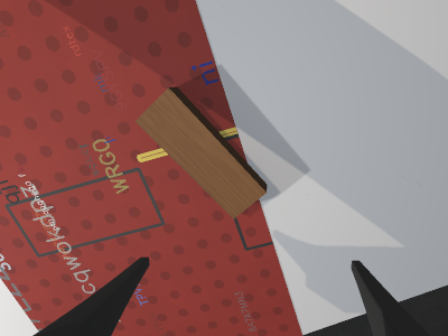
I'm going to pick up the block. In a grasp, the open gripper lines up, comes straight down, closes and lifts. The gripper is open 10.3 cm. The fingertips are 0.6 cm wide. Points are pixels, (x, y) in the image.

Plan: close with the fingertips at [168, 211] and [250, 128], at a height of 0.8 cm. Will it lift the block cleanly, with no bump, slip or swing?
Yes.
